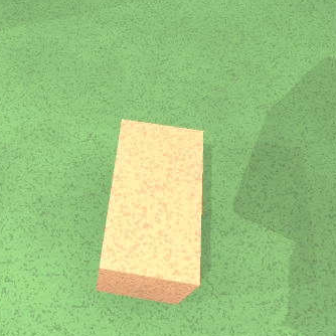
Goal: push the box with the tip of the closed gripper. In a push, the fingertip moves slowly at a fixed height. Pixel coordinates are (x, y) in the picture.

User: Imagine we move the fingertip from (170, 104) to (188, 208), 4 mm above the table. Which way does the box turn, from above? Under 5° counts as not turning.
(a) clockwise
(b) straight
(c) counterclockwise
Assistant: a

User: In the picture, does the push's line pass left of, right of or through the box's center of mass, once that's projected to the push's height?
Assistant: Right of it

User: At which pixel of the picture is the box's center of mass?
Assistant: (148, 211)

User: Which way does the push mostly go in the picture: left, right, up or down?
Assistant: down
